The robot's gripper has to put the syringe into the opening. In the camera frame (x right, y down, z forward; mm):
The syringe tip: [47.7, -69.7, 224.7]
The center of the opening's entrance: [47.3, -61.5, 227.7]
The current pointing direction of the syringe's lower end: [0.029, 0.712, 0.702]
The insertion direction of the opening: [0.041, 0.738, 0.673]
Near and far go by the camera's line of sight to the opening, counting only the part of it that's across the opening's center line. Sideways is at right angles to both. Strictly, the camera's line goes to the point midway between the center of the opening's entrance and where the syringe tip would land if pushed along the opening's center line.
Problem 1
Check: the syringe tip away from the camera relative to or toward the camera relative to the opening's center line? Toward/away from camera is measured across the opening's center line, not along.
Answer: away
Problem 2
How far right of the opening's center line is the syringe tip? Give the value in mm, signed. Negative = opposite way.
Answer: 0.1
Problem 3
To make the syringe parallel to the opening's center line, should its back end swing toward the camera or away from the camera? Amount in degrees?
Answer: away, 2°
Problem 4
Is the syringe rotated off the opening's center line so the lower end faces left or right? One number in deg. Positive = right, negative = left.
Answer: -1
